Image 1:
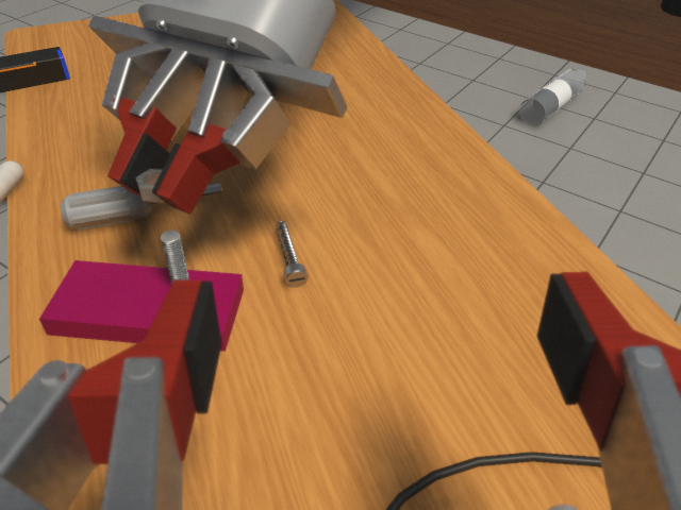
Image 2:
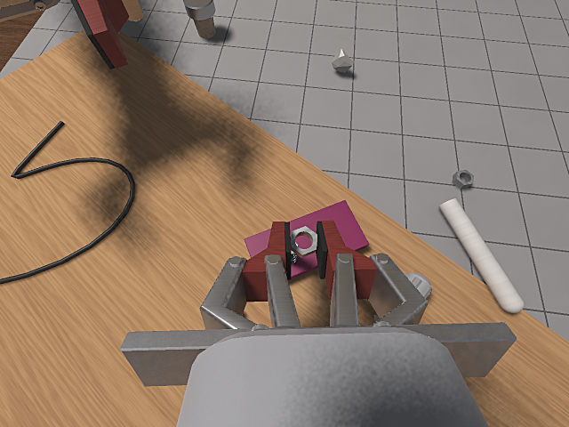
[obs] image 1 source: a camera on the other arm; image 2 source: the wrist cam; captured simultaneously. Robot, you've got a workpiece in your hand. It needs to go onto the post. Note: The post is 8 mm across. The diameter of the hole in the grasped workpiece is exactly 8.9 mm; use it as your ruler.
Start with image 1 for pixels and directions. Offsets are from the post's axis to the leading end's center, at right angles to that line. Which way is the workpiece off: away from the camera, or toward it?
away

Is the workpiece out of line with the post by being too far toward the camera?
No

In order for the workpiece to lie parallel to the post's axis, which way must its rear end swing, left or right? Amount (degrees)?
1° right

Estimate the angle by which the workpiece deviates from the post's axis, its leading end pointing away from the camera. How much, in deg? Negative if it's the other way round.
-1

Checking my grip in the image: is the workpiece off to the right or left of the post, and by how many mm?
Left, 1.1 mm

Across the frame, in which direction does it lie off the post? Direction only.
left
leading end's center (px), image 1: (157, 192)
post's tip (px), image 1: (170, 235)
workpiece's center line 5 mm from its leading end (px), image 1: (154, 182)
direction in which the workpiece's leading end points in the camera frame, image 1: [0.00, 0.74, 0.67]
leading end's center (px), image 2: (302, 243)
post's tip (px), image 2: (291, 247)
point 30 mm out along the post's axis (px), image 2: (293, 231)
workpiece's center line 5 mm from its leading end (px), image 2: (303, 241)
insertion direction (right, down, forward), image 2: [0.00, 0.38, 0.93]
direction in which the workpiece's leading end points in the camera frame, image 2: [-0.02, 0.38, 0.93]
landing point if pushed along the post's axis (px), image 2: (300, 252)
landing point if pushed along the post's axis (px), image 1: (165, 227)
